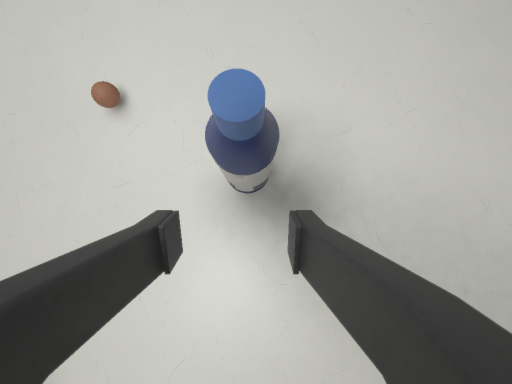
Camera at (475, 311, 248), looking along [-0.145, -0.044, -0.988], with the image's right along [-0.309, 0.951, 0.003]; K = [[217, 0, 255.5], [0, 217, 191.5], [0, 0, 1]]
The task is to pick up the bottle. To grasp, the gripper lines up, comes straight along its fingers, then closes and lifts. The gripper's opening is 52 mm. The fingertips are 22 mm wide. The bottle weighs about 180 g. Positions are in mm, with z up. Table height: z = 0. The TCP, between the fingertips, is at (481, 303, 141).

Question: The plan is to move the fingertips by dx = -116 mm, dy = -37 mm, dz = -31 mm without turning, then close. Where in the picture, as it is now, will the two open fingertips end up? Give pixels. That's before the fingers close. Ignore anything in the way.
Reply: (205, 57) and (278, 57)

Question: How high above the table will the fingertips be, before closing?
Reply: 110 mm

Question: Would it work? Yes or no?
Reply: No
